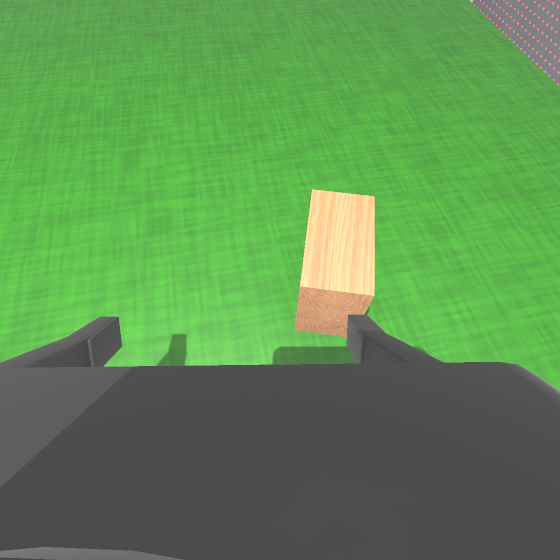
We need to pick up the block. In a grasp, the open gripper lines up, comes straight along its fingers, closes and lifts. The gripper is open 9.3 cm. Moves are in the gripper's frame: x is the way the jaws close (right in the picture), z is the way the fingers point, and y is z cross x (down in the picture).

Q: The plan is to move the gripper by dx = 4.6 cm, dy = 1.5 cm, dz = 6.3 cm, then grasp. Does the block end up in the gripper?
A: Yes.

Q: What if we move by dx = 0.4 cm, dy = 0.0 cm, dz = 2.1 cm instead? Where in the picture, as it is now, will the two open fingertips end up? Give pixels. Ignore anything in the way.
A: (146, 314) and (345, 312)

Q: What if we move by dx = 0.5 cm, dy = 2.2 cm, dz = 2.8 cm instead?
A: (159, 351) and (343, 349)

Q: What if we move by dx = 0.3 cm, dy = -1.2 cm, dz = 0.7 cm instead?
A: (130, 297) and (350, 295)

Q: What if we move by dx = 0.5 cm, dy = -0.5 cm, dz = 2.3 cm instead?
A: (150, 302) and (348, 300)
